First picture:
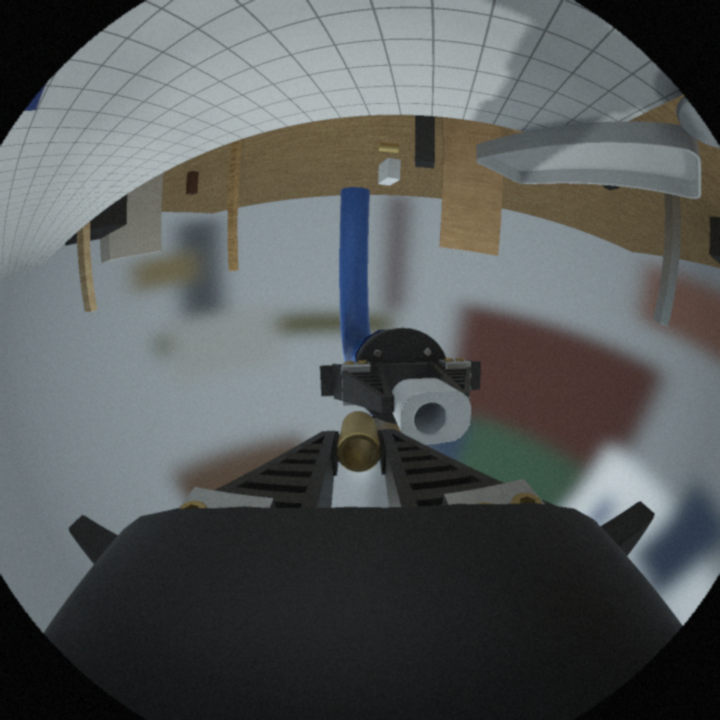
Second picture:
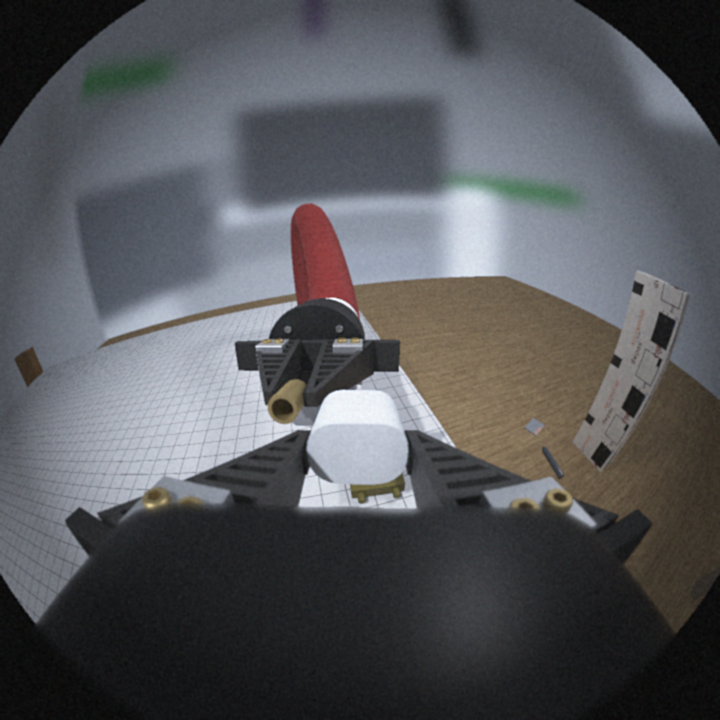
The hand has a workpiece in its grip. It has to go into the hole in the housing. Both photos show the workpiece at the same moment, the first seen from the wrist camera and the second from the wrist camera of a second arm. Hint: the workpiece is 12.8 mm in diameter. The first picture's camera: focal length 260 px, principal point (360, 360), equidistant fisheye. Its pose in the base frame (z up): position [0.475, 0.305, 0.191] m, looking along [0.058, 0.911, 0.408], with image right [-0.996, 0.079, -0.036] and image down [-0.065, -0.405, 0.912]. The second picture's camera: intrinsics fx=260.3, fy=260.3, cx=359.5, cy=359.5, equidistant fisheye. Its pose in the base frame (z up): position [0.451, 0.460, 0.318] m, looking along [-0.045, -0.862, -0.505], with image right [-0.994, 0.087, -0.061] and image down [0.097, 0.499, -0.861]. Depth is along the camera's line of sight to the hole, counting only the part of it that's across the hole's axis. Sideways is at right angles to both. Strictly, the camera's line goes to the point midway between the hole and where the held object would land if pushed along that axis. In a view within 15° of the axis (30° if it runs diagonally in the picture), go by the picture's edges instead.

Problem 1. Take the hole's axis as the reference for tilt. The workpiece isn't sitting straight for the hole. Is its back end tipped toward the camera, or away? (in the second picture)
Away
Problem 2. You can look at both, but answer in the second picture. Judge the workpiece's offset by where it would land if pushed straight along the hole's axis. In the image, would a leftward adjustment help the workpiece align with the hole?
No
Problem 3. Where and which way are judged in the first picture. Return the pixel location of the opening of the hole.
(430, 418)
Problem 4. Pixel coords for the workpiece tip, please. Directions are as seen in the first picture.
(358, 427)
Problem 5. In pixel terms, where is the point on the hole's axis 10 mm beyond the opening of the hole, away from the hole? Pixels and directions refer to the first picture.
(438, 427)
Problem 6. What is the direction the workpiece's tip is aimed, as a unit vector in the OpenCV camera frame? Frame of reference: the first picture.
[-0.01, -0.07, 1.00]
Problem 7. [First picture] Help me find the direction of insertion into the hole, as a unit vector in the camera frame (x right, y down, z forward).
[-0.01, -0.10, 0.99]
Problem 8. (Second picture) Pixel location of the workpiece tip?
(282, 409)
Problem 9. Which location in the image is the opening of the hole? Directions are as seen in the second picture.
(351, 415)
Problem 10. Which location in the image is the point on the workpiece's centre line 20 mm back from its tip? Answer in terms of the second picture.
(294, 394)
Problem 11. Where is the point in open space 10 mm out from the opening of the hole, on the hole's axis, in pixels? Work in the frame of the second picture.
(352, 406)
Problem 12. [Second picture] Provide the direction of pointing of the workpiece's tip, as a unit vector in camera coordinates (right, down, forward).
[-0.01, 0.17, -0.98]
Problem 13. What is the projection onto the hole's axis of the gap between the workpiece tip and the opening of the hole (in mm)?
0.4 mm
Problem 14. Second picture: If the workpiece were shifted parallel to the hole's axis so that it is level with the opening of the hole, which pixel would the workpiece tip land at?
(282, 410)
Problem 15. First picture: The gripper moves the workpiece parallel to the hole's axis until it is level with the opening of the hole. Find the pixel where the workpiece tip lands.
(358, 426)
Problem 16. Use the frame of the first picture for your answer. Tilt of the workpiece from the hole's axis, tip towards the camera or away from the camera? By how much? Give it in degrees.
away, 2 degrees
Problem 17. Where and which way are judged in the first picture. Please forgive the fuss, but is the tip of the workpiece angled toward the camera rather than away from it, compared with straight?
No
